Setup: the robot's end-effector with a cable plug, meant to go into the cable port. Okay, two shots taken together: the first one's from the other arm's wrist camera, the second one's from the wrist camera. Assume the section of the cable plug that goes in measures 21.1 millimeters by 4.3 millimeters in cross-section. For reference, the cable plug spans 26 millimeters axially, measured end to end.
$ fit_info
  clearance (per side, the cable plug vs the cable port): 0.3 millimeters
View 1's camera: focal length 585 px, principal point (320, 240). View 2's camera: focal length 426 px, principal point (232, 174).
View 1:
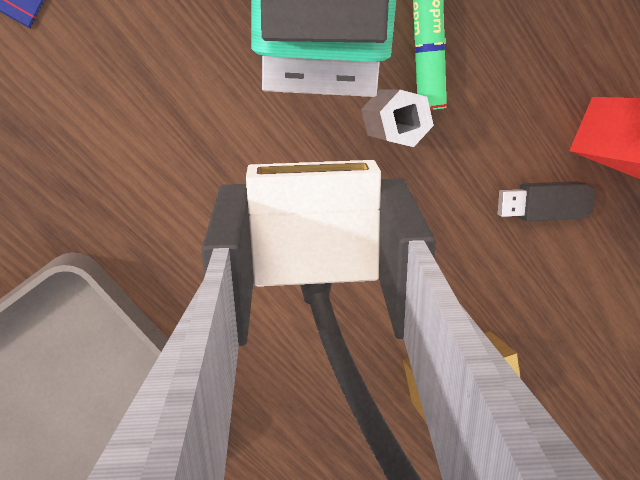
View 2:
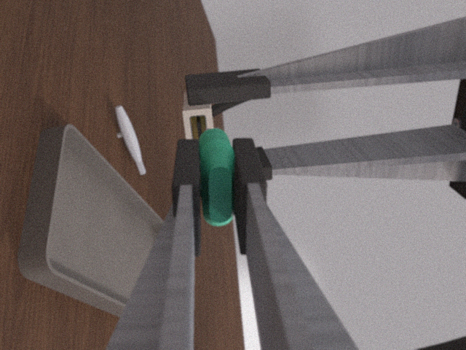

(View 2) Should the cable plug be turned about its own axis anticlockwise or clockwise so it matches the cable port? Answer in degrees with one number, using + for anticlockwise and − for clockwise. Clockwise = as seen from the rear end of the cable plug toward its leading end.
4.7
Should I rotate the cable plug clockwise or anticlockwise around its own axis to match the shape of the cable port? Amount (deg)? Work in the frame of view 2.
4.7° anticlockwise
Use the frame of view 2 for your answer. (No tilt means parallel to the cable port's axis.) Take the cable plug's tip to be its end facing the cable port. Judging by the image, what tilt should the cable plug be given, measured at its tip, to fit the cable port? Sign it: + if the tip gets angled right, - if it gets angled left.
2.8°
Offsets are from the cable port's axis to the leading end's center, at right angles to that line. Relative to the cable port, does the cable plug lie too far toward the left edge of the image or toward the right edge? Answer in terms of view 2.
It lies too far toward the right edge.
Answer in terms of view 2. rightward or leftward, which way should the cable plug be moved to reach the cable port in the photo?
leftward
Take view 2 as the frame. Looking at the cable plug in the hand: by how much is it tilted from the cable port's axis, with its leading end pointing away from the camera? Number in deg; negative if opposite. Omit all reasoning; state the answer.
4.0
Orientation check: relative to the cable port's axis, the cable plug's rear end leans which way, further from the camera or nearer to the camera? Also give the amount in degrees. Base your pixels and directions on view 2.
4.0° nearer
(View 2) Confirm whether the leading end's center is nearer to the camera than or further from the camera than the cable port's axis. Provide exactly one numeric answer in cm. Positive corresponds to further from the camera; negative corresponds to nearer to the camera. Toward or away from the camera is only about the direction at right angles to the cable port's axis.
-0.17
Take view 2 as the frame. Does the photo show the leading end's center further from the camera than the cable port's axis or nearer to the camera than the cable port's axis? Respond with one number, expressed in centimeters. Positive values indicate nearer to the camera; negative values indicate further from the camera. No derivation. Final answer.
0.17
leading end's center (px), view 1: (319, 92)
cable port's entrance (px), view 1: (312, 168)
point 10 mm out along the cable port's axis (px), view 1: (311, 119)
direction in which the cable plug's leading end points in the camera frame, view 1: [-0.05, 0.90, 0.43]
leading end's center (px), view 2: (212, 159)
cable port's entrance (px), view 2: (201, 145)
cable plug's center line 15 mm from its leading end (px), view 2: (216, 178)
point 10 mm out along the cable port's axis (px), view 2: (201, 157)
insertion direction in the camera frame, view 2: [-0.08, -0.46, 0.88]
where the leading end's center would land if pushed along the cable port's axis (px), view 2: (211, 140)
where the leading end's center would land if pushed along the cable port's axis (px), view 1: (321, 173)
